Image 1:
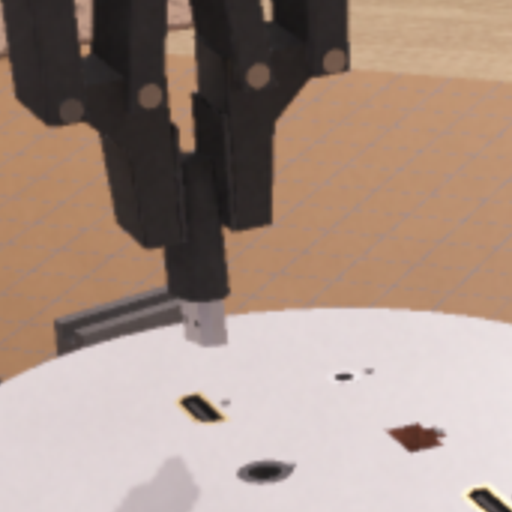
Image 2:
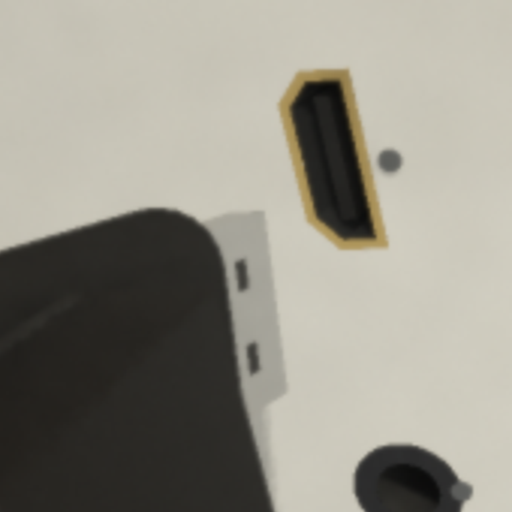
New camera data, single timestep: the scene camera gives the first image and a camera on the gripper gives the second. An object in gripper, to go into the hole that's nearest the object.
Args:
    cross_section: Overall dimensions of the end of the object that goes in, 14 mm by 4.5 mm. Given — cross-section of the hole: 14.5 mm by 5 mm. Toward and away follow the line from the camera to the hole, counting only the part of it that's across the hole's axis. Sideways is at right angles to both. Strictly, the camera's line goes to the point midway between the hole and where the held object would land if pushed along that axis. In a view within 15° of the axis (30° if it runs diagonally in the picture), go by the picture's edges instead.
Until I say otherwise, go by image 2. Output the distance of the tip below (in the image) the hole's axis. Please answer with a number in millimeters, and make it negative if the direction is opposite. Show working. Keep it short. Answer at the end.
Tip at (248, 303), hole at (331, 162)
Gap along the axis ≈ 16.0 mm
Pushed straight in, it lands at (346, 221)
Its miss has a component of 55.8 px toward the bottom of the picture
Scale that way ≈ 12.06 px/mm
Offset = 55.8 / 12.06 = 4.6 mm
Answer: 4.6

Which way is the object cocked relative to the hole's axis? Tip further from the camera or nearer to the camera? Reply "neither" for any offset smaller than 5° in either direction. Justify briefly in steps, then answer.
If it were straight, the object would be seen about 39° from end-on
It's seen about 32° from end-on
Its back end leans 39 - 32 = 7° nearer to the camera, so its tip points further from the camera
Answer: Further

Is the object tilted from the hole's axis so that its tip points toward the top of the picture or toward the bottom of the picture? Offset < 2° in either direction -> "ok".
Down

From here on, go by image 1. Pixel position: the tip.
(204, 341)

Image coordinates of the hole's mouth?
(200, 409)

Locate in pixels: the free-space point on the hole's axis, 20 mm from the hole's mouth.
(192, 312)

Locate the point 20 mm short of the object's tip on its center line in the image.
(192, 237)

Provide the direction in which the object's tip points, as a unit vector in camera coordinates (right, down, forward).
[0.11, 0.97, 0.23]

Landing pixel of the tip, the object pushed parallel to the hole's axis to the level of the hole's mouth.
(210, 419)
